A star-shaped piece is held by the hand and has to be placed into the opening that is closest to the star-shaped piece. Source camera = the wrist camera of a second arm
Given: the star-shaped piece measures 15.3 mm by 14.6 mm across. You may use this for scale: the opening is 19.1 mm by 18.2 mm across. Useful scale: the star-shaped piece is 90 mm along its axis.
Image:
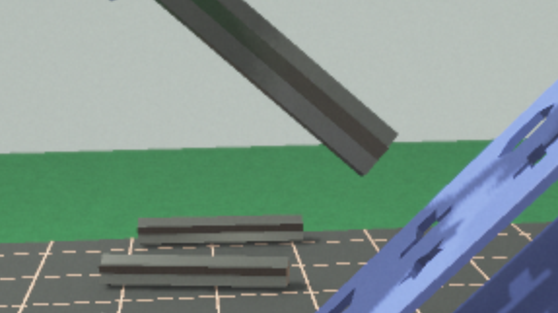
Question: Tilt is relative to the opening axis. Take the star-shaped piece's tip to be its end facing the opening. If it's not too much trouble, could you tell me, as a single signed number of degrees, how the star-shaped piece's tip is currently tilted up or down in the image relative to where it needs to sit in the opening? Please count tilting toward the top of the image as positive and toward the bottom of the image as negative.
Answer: +3.9°
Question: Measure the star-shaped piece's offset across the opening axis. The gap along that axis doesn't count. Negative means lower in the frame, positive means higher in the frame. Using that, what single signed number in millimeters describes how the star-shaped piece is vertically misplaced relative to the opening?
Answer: +11.9 mm
